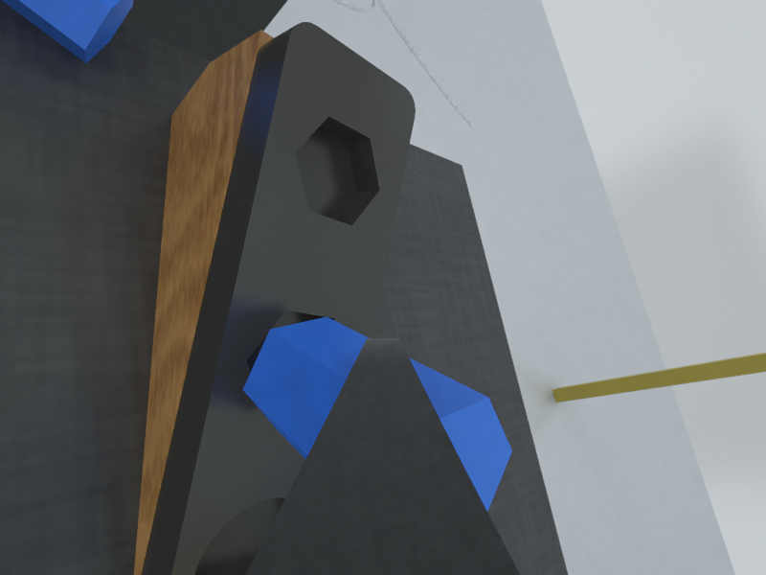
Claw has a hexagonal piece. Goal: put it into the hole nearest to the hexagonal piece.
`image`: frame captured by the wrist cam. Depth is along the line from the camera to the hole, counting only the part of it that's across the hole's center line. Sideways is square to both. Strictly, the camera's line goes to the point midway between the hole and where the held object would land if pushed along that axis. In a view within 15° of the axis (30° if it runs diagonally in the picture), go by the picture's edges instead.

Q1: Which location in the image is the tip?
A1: (301, 372)
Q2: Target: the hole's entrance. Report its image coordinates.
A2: (300, 364)
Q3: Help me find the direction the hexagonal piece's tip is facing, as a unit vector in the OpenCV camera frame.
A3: [-0.60, -0.20, 0.77]
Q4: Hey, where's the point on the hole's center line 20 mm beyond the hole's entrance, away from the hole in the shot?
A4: (337, 380)
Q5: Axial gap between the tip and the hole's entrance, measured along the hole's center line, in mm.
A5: 11.0 mm
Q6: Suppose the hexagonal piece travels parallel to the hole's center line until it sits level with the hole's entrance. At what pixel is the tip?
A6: (282, 364)
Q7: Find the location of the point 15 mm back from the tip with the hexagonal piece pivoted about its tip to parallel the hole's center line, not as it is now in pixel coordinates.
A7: (332, 385)
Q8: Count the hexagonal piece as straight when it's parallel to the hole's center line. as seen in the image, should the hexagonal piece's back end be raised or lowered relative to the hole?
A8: it should be raised.
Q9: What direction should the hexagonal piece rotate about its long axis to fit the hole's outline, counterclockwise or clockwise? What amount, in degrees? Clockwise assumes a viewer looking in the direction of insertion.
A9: Clockwise, 20.0 deg
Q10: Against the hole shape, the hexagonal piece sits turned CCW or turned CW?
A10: CCW
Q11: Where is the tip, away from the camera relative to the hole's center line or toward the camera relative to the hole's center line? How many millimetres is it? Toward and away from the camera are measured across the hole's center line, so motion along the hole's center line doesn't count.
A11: Toward, 6.2 mm
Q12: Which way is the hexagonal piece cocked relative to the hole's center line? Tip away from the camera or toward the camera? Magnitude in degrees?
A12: Away, 1.4 deg
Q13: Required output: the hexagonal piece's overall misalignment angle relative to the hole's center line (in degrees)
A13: 7.4 deg
